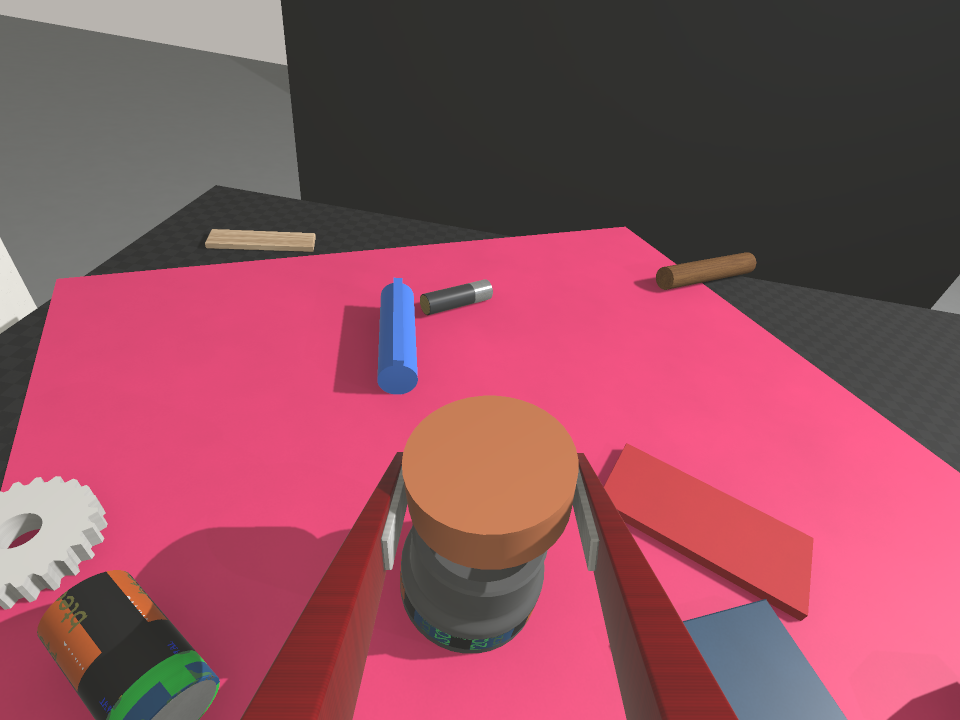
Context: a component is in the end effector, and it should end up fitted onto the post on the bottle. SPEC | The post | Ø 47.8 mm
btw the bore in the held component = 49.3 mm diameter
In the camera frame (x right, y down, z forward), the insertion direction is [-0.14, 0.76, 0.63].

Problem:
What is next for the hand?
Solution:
Tilt the component's back end 8 deg to the right, pivoting on its bottom. Then push it straight on.

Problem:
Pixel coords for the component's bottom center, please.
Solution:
(490, 492)

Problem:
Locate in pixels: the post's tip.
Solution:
(481, 526)

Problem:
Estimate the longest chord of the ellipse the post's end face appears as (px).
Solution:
133 px

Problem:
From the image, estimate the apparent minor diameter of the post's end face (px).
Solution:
118 px

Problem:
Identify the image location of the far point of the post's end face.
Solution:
(494, 474)

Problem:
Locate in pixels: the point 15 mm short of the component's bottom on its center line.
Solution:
(490, 462)

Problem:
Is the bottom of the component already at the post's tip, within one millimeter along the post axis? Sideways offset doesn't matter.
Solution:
No

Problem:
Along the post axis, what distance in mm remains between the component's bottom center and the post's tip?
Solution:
20.1 mm

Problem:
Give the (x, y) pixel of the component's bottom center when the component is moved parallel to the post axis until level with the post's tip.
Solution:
(481, 526)
